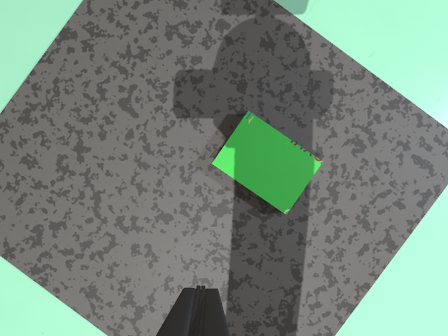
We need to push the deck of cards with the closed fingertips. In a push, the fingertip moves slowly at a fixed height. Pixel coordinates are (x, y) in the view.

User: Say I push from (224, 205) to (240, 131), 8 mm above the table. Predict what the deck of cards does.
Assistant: It slides, and turns clockwise by about 45° (seen from above).
